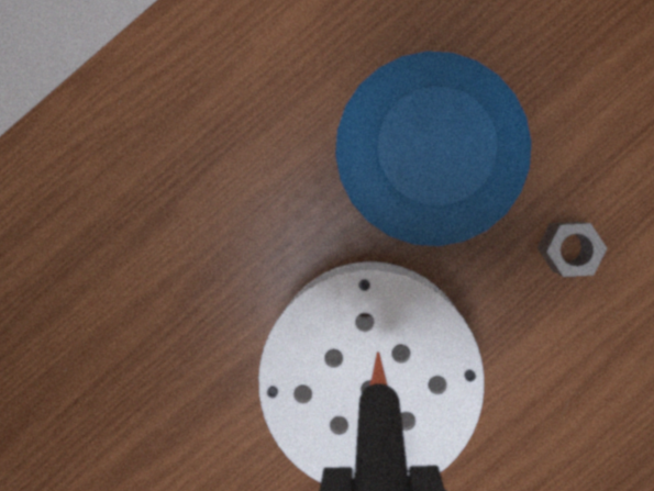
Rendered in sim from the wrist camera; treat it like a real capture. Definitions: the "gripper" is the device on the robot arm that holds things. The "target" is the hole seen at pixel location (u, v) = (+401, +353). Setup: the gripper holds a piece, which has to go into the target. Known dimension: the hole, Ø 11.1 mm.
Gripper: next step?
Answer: Swing the piece's rear end 3 deg nearer to the camera, pivoting on its tip. Move the piece 12.2 mm to the right and 9.2 mm further from the camera. Then guide it straight in.
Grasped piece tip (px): [378, 353]
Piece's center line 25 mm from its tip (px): [378, 376]
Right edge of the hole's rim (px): [410, 352]
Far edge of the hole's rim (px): [402, 363]
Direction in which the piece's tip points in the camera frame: [0.03, -0.05, 1.00]
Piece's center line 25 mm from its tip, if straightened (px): [378, 373]
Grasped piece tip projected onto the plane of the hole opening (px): [377, 339]
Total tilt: 3 deg
